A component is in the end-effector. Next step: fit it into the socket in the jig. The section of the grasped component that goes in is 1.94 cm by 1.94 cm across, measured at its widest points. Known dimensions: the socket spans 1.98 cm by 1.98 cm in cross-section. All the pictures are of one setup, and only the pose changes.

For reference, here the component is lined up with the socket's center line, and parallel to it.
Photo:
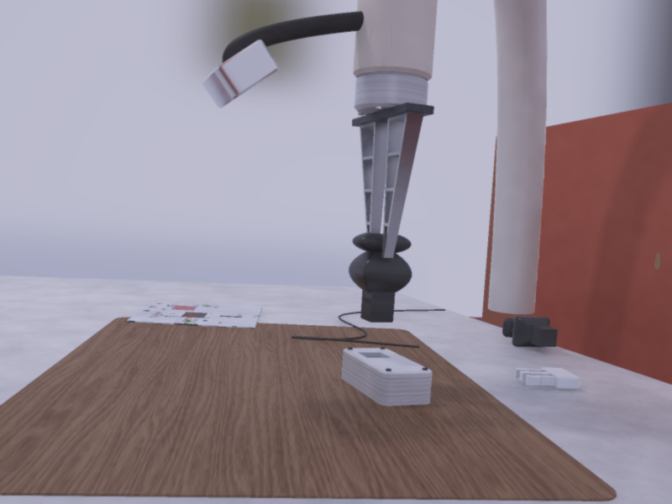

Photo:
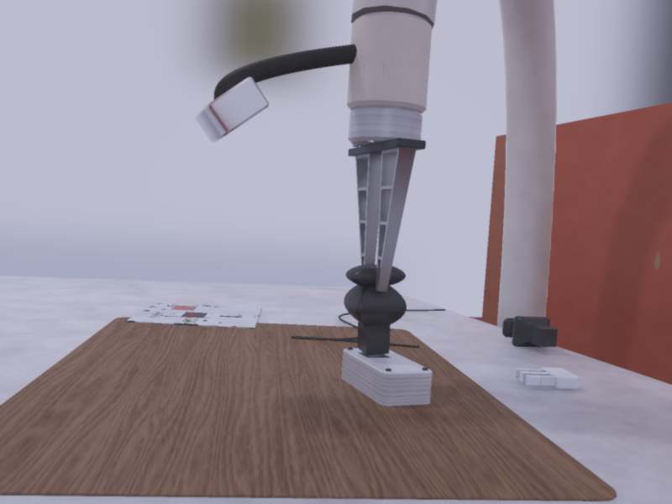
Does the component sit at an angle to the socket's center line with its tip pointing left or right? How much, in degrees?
2° right
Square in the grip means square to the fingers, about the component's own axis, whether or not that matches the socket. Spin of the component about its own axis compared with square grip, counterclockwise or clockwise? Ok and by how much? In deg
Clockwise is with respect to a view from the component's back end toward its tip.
0°
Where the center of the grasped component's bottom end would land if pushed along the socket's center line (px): [372, 354]
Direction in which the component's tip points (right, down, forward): [-0.02, 0.98, 0.19]

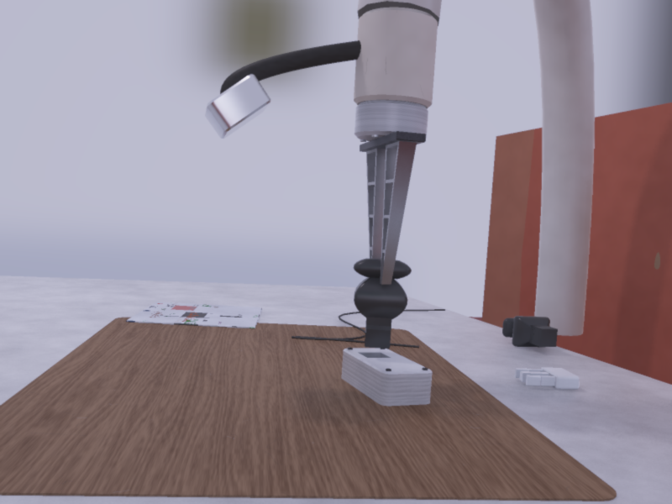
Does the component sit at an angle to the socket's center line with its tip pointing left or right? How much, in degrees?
0°
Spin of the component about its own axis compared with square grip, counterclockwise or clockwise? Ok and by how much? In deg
15° clockwise
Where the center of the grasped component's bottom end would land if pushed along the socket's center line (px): [376, 355]
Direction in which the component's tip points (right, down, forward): [-0.06, 1.00, 0.06]

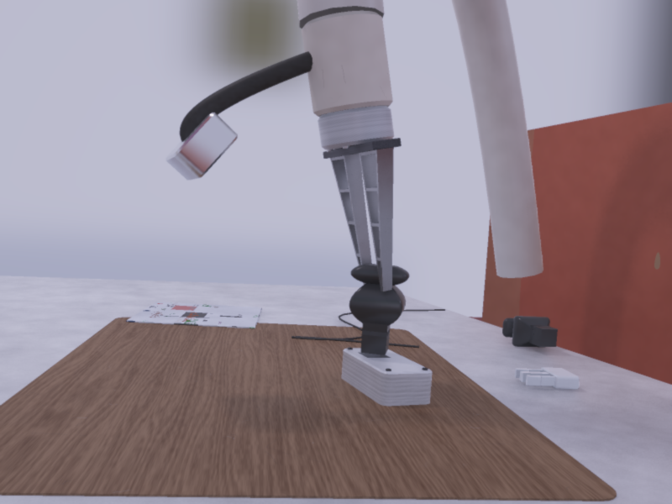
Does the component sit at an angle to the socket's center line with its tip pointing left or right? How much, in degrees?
0°
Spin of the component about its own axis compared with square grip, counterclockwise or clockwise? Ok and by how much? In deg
32° clockwise
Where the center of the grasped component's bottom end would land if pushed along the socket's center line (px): [374, 355]
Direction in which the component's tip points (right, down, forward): [-0.06, 0.99, 0.10]

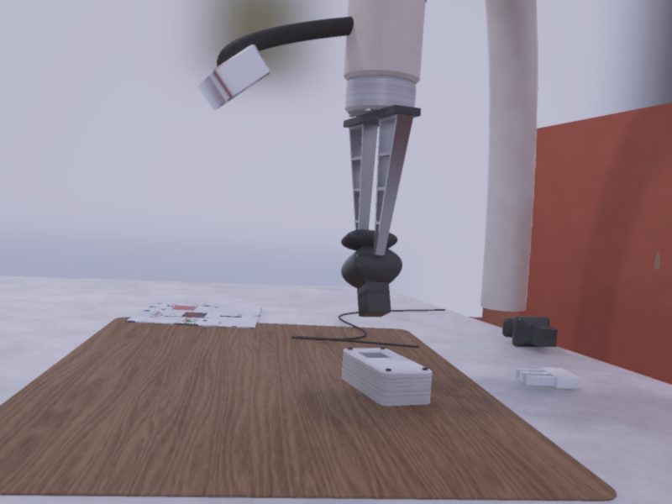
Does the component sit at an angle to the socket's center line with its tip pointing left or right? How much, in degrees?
8° right
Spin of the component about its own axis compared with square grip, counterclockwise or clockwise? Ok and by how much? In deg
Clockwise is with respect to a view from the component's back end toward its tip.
1° clockwise
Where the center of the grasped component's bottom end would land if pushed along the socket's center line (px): [372, 354]
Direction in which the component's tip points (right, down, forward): [0.06, 0.96, -0.28]

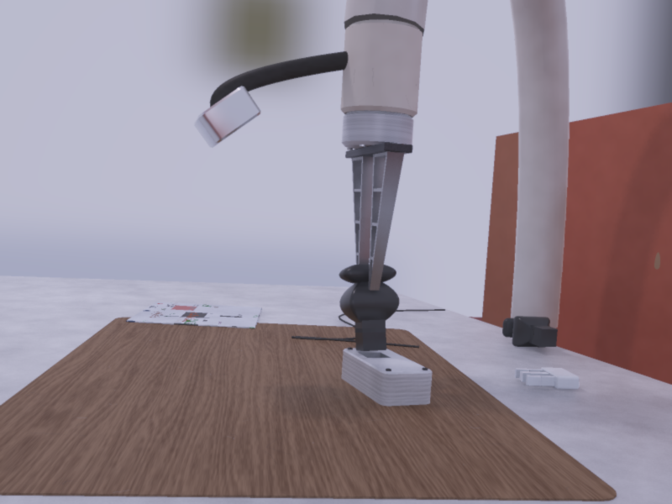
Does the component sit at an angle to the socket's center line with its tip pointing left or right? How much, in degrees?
6° right
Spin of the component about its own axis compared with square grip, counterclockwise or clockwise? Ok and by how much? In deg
0°
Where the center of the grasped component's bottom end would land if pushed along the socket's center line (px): [370, 353]
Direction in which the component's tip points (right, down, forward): [0.04, 0.99, -0.10]

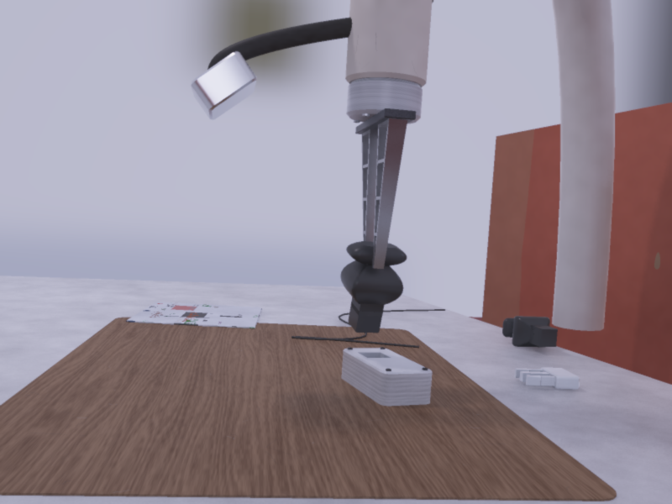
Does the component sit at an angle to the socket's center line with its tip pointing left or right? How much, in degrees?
6° left
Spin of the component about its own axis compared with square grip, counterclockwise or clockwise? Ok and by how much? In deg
9° counterclockwise
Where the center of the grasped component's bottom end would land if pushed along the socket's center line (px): [361, 355]
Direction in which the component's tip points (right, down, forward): [-0.16, 0.95, 0.28]

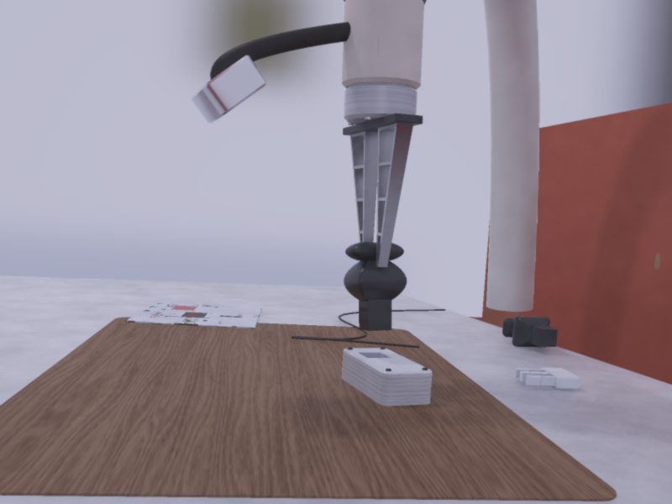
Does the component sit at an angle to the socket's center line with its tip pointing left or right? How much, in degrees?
4° right
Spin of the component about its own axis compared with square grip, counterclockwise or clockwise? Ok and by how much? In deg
0°
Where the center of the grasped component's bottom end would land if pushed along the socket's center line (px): [373, 355]
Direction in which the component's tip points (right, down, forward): [0.01, 1.00, -0.02]
